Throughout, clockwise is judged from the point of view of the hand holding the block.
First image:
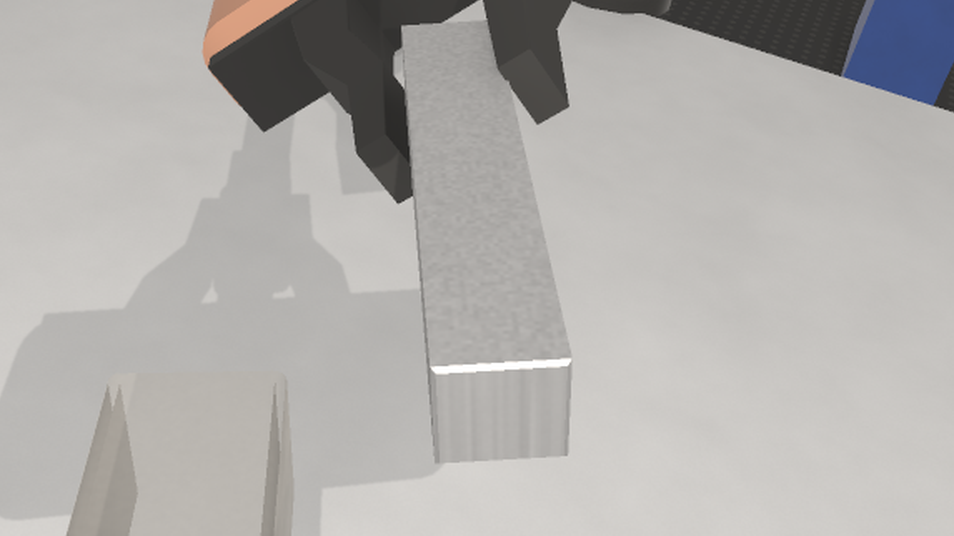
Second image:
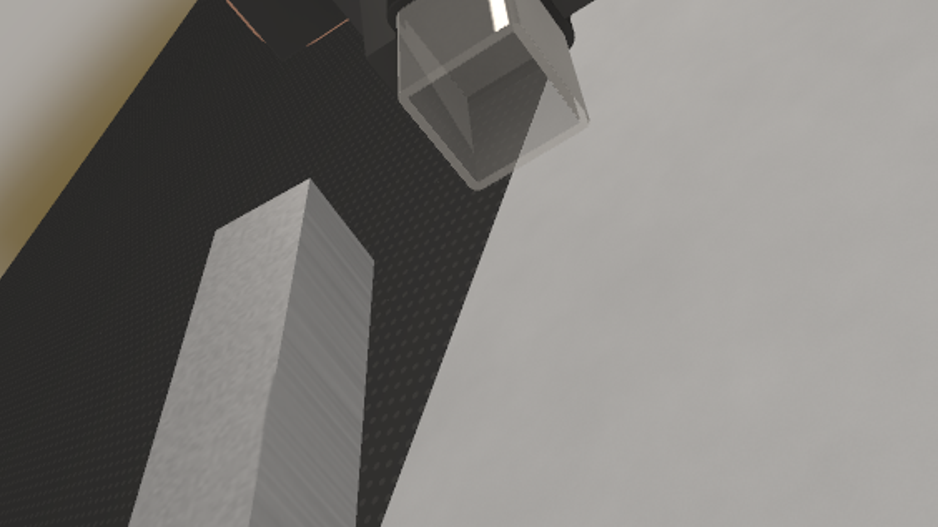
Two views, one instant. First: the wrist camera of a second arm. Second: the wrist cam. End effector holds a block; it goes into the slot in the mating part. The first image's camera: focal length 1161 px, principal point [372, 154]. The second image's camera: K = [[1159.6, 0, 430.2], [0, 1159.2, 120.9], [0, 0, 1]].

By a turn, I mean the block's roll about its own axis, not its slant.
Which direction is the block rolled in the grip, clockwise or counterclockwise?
Counterclockwise
